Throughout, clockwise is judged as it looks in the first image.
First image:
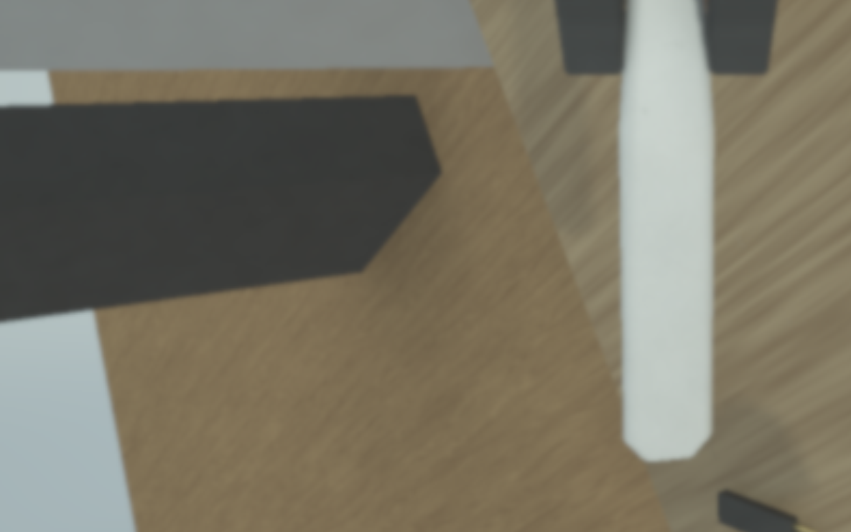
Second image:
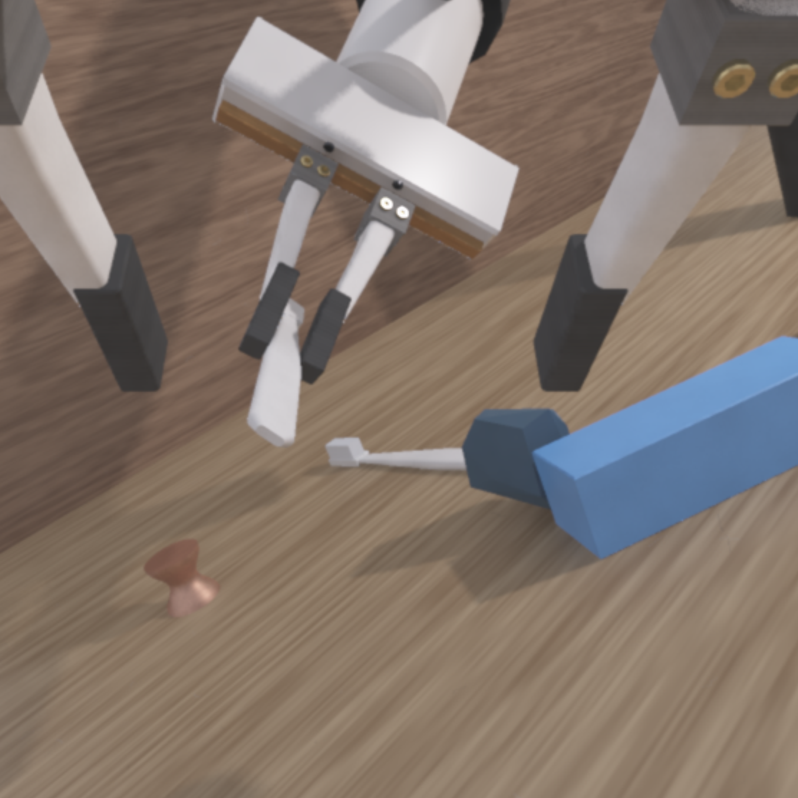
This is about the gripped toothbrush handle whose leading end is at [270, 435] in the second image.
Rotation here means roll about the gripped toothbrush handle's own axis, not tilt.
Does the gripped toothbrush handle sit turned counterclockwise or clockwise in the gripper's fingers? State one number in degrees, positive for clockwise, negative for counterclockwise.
-10
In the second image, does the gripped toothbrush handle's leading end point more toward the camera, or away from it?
toward
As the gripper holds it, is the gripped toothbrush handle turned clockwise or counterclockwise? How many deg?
10° counterclockwise
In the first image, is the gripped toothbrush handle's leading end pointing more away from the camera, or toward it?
away
